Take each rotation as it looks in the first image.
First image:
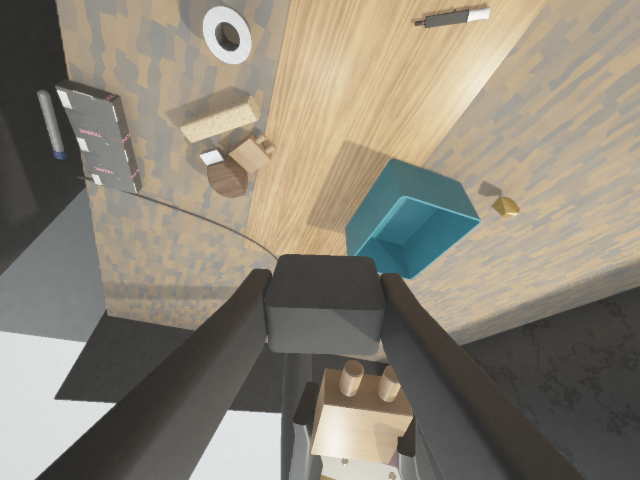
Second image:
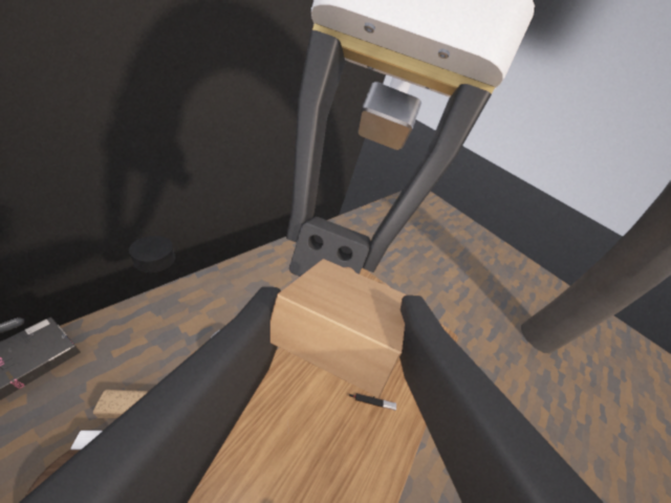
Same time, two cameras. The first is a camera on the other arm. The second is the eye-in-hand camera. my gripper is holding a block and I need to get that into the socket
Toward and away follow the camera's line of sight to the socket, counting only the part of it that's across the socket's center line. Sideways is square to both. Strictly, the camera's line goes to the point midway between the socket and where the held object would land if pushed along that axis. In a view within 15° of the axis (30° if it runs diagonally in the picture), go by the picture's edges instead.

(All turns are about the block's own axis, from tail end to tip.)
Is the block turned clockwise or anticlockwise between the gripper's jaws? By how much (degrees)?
16° anticlockwise

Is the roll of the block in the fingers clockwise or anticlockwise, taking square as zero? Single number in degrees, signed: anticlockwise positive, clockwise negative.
16
